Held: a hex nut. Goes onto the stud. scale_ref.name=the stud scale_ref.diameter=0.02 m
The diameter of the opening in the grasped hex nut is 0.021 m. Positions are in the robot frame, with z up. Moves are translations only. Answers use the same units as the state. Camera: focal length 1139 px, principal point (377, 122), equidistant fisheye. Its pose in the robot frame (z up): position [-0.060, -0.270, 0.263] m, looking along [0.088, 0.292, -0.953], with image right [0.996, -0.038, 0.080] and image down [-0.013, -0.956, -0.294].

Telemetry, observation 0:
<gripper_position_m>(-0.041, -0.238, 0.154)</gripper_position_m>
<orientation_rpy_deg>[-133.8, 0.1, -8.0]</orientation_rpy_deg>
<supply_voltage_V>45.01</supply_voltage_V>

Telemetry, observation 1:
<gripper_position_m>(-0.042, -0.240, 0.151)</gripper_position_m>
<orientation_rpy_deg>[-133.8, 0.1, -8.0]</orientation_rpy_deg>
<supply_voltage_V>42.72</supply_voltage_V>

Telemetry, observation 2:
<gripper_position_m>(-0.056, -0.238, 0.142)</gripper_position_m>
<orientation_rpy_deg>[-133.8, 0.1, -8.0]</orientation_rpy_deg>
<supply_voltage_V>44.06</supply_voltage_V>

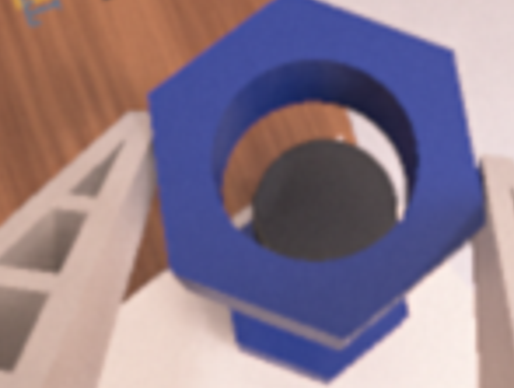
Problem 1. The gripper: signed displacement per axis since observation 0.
(-0.015, 0.000, -0.012)

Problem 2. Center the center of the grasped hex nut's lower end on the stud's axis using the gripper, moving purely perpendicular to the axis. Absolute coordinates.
(-0.054, -0.236, 0.142)

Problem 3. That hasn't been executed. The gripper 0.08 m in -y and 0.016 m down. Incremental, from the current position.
(0.000, -0.080, -0.016)
